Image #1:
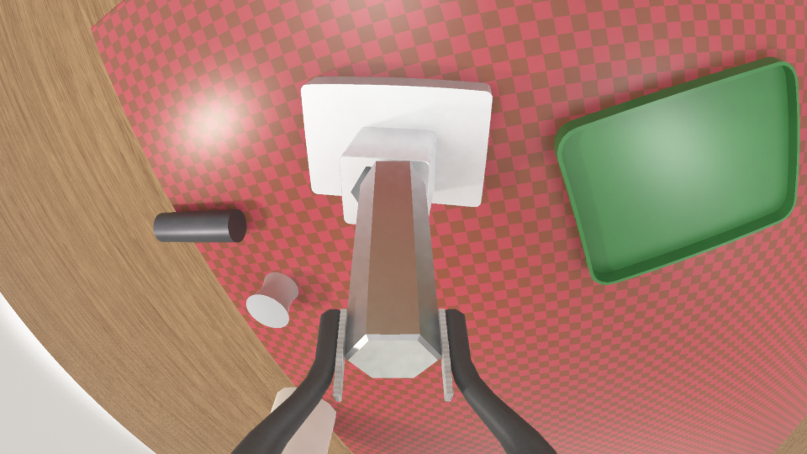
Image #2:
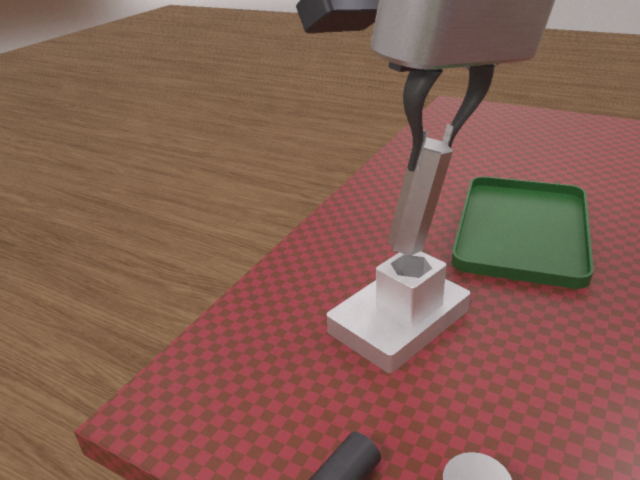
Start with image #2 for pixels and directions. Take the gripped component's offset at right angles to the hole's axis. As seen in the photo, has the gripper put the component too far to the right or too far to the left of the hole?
It has put it too far to the left.

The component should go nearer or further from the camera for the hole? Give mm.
Nearer, 12.2 mm.

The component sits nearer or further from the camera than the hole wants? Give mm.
Further, 12.2 mm.

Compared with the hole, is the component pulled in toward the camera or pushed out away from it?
Pushed out

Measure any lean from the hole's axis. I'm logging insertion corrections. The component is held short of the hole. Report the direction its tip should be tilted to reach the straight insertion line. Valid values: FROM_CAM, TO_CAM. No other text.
FROM_CAM

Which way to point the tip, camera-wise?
Away from the camera.

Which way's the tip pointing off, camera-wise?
Toward the camera.

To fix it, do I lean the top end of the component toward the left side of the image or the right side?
Left side
